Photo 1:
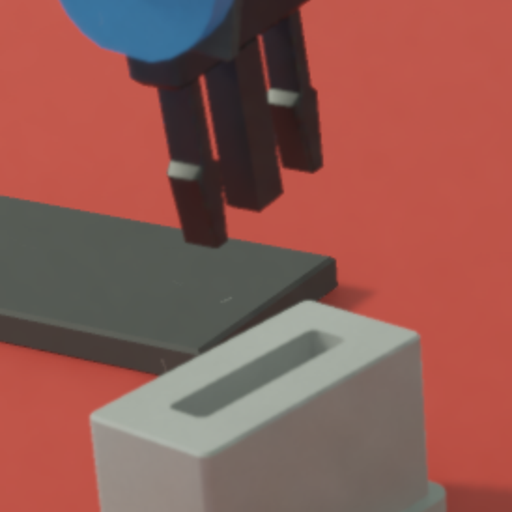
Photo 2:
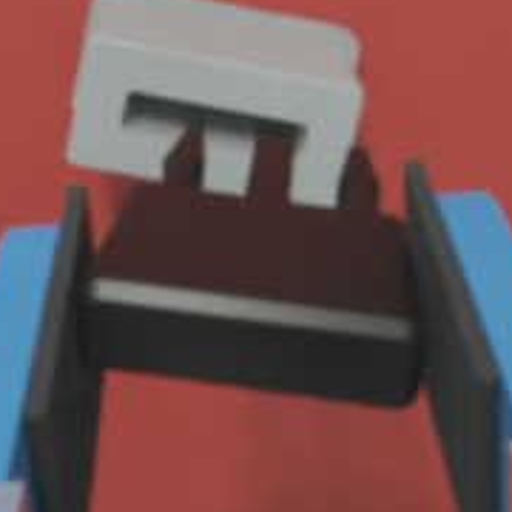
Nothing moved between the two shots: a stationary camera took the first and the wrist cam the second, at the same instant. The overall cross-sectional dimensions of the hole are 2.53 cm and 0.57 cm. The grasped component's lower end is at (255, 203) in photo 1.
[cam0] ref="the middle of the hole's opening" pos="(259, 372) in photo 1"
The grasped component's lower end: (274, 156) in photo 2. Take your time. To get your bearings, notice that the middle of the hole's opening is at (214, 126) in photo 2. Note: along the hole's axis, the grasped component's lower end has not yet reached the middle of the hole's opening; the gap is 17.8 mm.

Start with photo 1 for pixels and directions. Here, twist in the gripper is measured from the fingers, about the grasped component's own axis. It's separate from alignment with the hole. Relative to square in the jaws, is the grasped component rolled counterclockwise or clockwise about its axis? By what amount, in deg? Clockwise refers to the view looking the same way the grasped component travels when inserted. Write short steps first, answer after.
Across its tip, its midline runs from (238, 199) to (272, 206)
Square in the fingers, that would run from (237, 201) to (274, 204)
So it's rolled about 10° clockwise
=> 10° clockwise
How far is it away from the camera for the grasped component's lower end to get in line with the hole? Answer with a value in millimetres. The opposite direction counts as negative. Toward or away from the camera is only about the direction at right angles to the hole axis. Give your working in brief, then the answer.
Photo 1: tip at (255, 203), hole at (259, 372)
Photo 2: tip at (274, 156), hole at (214, 126)
Let g be the gap along the axis, d the offset away from photo 1's camera, and s the offset to the right in photo 1
s ≈ 1.2 mm
In photo 1 it looks 19.4 mm out along the axis: 0.9 g + 0.43 d = 19.4
In photo 2 it looks 7.1 mm across the axis (right is positive): 0.84 d + 0.54 s = 7.1
Solving: g = 17.9 mm, d = 7.7 mm
=> -7.7
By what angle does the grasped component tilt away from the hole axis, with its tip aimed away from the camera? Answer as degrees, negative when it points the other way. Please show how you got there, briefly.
Tip at (255, 203)
10 mm back along its center line: (242, 124)
If it were straight, that would be at (248, 120)
The difference has a component of 2.4 px toward the camera
At about 3.09 px/mm, that's 2.4 / 3.09 = 0.8 mm
Its back end leans asin(0.8 / 10) = 5° that way, so its tip points away from the camera
=> +5
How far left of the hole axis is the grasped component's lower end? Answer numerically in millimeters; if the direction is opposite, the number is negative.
-1.2
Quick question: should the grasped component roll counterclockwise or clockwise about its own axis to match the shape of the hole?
clockwise
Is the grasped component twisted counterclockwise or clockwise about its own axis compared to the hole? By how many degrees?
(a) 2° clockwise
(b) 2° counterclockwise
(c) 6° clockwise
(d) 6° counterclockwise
d
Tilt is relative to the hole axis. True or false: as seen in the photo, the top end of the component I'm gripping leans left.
True
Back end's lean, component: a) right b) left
b
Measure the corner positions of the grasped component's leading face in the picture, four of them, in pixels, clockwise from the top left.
(183, 242), (291, 159), (325, 165), (217, 249)
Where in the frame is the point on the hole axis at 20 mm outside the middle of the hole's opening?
(245, 211)
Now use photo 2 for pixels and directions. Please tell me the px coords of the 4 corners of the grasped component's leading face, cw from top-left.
(185, 126), (368, 148), (364, 186), (182, 164)
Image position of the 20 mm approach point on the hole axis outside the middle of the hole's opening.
(214, 188)
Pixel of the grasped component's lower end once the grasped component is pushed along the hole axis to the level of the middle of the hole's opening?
(267, 105)
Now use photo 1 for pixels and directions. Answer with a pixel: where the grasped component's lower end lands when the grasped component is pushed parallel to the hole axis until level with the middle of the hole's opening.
(267, 343)
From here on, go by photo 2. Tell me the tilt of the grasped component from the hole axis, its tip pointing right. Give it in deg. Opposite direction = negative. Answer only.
+6
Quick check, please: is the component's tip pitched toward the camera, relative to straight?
No
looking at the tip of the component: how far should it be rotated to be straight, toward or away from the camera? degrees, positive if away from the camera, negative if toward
-2°
